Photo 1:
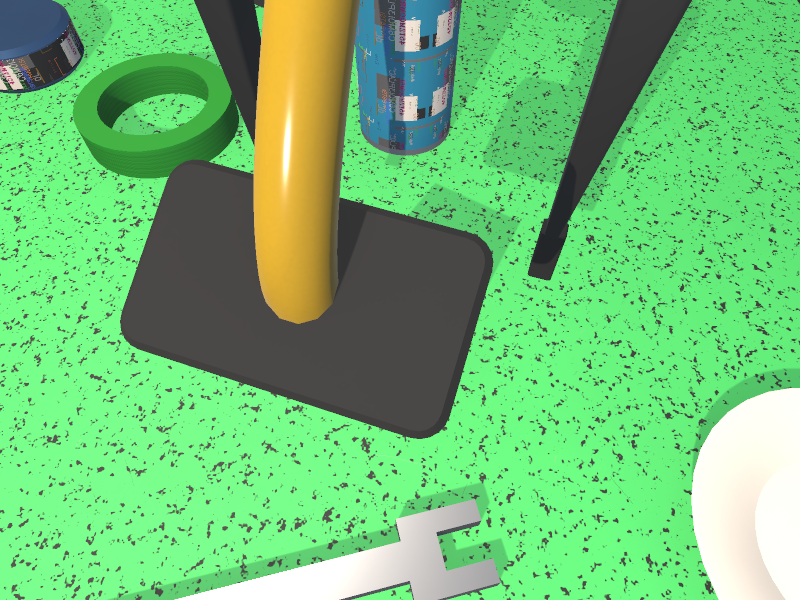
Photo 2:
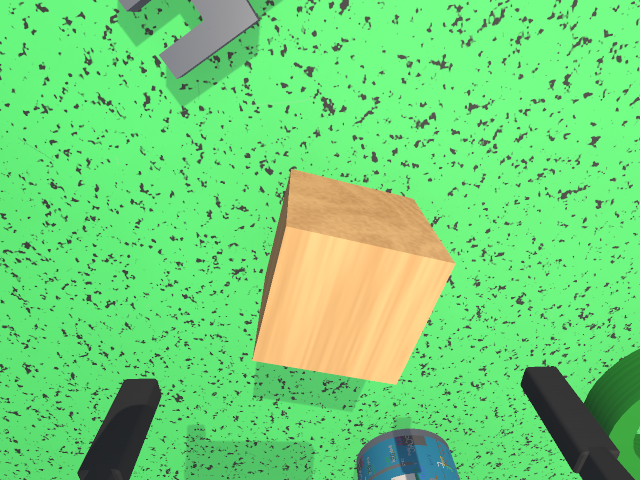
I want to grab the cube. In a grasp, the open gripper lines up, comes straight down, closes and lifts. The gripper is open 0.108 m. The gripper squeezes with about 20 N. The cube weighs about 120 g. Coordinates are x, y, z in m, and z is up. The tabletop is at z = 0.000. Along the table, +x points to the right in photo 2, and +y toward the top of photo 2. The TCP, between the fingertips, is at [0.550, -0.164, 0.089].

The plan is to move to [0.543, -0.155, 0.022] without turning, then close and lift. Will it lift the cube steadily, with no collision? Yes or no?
Yes
